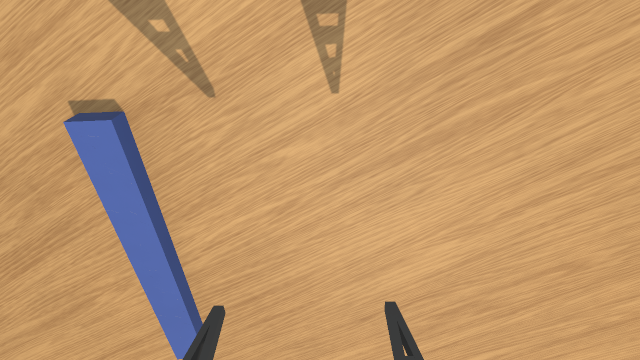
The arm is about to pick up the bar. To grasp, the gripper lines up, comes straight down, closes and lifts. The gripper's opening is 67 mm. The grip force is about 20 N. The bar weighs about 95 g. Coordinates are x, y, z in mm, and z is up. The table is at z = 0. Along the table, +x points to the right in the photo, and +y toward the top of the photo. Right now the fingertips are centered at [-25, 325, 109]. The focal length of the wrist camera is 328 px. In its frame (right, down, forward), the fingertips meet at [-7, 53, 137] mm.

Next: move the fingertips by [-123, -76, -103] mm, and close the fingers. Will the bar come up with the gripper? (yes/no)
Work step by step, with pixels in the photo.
Open fingertips: [117, 260] and [200, 258]
Their height above the table: 6 mm
Way in: clear.
The fingers overlap it by 9 mm from their tips.
Width at the pads: 28 mm
Once gripped, the pads press on it head-on.
Weight: about 95 g
Center of mass: [156, 262], 2 mm horizontally from the middle of where it's gripped
The pads can hold that.
Answer: yes

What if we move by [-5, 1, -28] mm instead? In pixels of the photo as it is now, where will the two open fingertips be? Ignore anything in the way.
[229, 259] and [365, 255]

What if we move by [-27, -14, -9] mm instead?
[175, 311] and [319, 308]

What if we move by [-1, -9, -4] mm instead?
[228, 313] and [379, 309]

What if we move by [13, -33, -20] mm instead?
[268, 316] and [396, 313]

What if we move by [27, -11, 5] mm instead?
[289, 335] and [448, 331]

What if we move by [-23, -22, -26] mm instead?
[198, 292] and [326, 289]

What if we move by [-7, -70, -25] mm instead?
[241, 348] and [353, 346]
